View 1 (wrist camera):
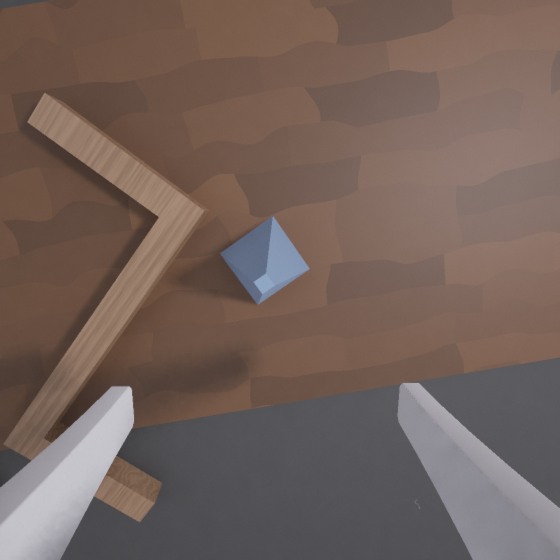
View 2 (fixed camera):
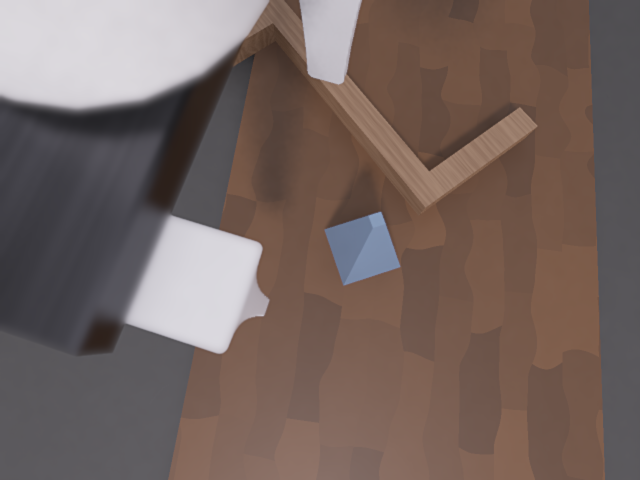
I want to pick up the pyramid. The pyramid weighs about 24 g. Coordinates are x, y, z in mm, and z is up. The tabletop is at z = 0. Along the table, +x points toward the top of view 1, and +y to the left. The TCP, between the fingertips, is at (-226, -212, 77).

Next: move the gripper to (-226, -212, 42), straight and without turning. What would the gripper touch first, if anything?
Nothing

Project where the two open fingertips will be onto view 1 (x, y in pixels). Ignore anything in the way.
(162, 361) and (370, 359)

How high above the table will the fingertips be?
42 mm

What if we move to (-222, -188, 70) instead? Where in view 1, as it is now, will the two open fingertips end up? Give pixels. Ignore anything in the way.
(70, 385) and (327, 382)

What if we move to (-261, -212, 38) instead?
(169, 428) and (365, 425)

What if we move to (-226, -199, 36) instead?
(136, 355) and (338, 354)

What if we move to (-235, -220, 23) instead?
(191, 362) and (375, 360)

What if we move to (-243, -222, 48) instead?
(184, 404) and (395, 401)

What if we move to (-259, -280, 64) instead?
(325, 459) and (548, 455)

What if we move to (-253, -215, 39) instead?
(175, 414) and (373, 411)
